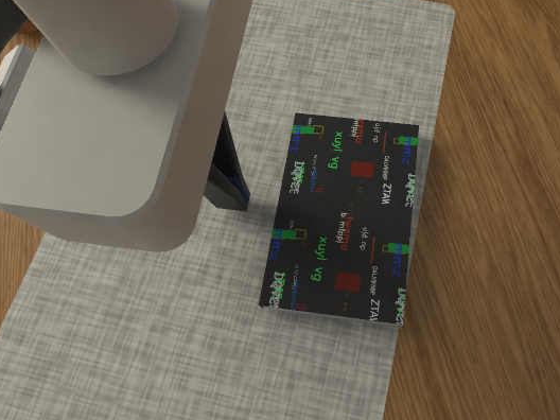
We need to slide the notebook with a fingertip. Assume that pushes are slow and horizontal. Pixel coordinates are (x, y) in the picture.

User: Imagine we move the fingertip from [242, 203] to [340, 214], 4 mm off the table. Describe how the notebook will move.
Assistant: It slides along with almost no turn.
